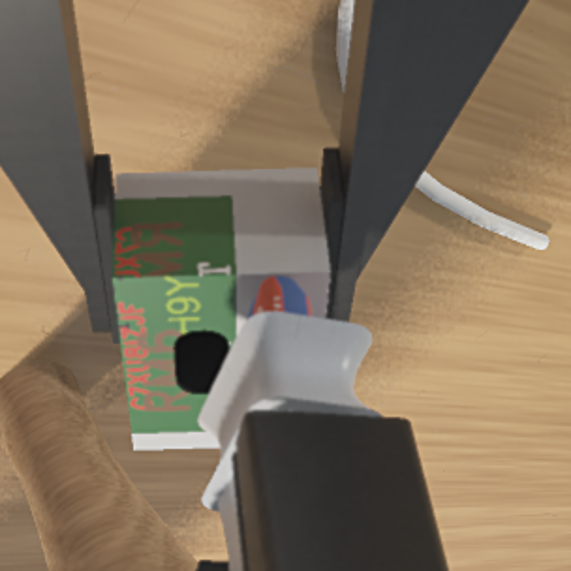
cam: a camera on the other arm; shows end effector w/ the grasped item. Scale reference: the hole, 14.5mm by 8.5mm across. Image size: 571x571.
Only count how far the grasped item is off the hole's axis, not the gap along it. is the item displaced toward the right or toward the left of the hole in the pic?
toward the right
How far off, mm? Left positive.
-10.9 mm
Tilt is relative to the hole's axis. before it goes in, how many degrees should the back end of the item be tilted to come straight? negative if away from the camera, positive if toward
+5°
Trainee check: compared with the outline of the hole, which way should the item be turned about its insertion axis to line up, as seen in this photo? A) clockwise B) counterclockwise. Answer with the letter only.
B
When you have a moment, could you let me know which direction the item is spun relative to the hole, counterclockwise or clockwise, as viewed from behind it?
Clockwise
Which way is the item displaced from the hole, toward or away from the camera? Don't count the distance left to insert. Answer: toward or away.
toward
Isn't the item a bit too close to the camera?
Yes
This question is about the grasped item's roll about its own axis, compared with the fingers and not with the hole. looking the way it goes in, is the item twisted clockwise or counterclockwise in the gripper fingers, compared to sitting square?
clockwise
